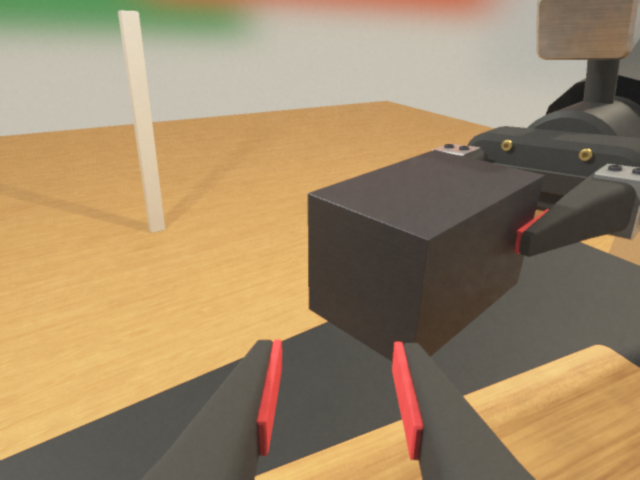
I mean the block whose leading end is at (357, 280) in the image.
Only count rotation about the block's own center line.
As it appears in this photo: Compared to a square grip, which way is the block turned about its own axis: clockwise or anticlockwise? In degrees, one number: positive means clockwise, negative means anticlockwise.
4

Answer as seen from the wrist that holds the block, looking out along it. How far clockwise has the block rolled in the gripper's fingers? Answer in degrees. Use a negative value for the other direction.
-4

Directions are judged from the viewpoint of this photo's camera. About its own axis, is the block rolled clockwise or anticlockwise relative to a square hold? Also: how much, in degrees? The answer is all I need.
Clockwise, 4°

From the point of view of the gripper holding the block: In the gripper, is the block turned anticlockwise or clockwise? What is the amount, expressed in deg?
Anticlockwise, 4°
